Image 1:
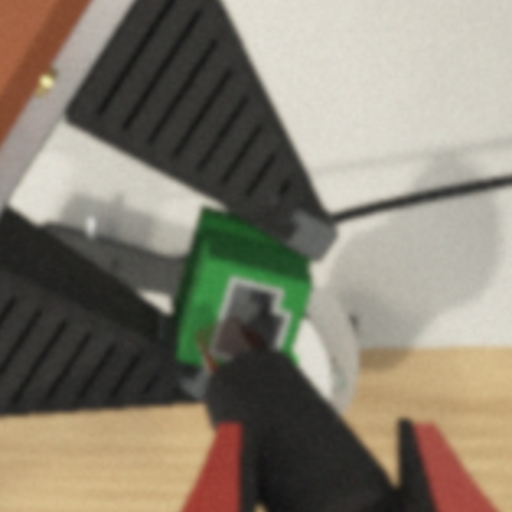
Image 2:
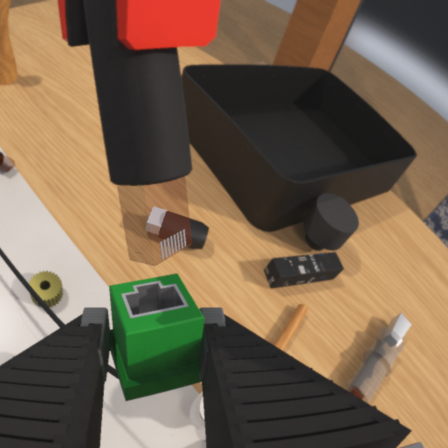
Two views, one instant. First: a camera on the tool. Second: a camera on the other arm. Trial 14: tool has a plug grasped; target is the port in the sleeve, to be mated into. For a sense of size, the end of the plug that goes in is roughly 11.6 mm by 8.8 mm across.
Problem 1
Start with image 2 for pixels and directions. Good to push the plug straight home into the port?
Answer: Not yet. Tilt the plug's tail end 8 degrees right and 12 degrees towards the camera, pivoting on its tip. Twist it 33 degrees clockwise, as seen from its tail end. Move the plug 1 mm left and 3 mm away from the camera. Then guide it straight in.
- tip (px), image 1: (225, 356)
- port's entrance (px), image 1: (245, 322)
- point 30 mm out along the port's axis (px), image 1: (252, 402)
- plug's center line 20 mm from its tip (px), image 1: (265, 411)
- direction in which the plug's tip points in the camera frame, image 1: [-0.27, -0.25, 0.93]
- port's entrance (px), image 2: (154, 300)
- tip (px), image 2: (161, 252)
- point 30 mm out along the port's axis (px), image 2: (156, 176)
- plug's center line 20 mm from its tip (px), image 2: (147, 150)
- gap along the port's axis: 15 mm
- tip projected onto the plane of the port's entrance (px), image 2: (160, 310)
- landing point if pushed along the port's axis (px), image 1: (223, 318)
